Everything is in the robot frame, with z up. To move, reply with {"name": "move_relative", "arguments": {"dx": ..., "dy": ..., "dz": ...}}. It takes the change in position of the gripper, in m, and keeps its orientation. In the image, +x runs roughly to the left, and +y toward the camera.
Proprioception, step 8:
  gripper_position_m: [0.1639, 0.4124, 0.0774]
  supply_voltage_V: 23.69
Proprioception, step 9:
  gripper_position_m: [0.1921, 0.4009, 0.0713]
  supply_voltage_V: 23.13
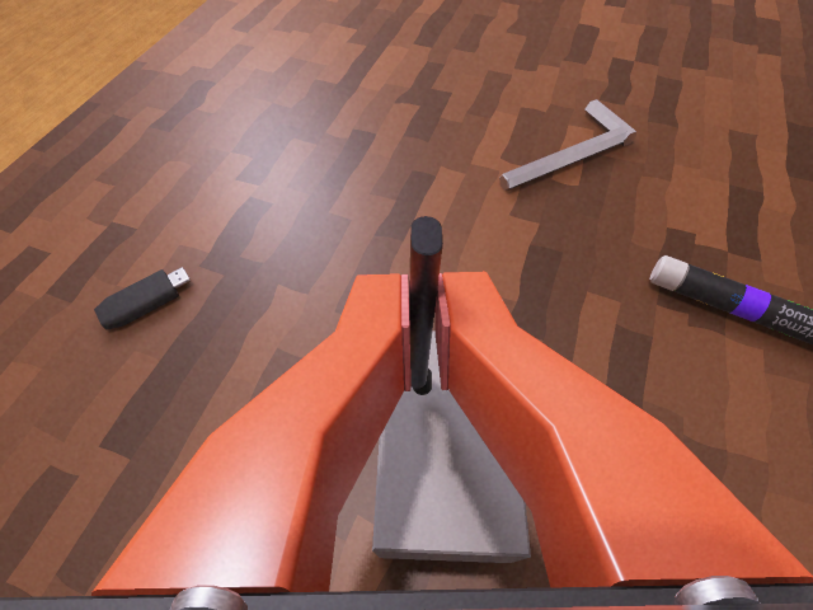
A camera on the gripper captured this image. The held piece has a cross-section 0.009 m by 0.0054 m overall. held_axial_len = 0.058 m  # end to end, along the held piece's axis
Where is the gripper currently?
[0.1921, 0.4009, 0.0713]

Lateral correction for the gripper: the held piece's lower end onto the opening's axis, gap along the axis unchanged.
{"name": "move_relative", "arguments": {"dx": -0.0017, "dy": -0.0013, "dz": 0.0000}}

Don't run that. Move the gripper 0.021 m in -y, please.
{"name": "move_relative", "arguments": {"dx": 0.0000, "dy": -0.0210, "dz": 0.0000}}
